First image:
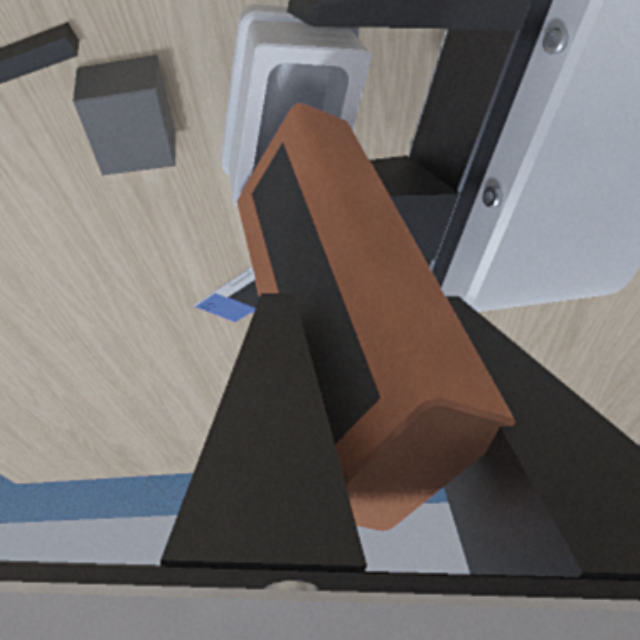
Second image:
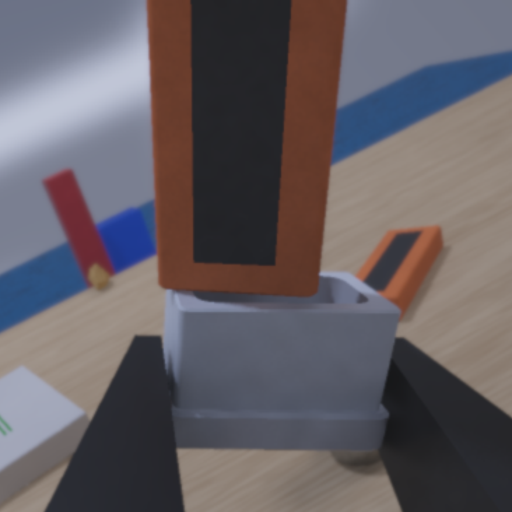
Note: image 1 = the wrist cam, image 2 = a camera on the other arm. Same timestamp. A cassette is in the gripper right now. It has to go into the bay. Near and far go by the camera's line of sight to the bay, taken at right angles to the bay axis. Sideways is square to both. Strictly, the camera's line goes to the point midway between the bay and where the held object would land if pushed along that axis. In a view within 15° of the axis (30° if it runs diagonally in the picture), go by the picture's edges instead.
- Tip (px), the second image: (238, 279)
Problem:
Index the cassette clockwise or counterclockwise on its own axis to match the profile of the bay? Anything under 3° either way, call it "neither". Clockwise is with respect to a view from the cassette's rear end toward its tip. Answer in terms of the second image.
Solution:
Counterclockwise
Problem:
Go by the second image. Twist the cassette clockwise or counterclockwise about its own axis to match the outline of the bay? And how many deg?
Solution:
19° counterclockwise
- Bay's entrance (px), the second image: (272, 288)
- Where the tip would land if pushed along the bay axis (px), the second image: (237, 287)
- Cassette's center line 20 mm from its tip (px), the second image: (241, 154)
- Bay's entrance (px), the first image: (297, 134)
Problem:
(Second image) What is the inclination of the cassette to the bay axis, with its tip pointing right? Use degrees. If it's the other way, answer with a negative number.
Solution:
+4
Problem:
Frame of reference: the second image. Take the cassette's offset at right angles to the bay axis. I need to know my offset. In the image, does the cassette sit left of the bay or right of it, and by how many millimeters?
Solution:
Left of it, 5.7 mm
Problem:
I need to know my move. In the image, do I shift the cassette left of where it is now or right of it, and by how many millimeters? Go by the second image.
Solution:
Right of it, 5.7 mm
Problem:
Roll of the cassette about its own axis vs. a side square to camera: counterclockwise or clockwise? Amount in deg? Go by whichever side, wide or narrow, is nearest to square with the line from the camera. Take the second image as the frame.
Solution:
7° clockwise
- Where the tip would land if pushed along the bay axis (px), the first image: (289, 162)
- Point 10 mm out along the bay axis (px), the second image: (280, 227)
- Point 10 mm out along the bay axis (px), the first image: (304, 156)
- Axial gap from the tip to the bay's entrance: 1.3 mm
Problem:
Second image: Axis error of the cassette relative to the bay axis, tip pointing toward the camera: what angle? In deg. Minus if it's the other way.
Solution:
-6
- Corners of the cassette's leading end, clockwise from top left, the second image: (175, 264), (315, 269), (313, 297), (159, 289)
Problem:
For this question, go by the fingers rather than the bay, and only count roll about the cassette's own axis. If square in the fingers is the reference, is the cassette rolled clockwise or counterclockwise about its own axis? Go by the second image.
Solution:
Clockwise
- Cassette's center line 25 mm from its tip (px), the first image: (319, 241)
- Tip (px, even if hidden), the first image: (290, 165)
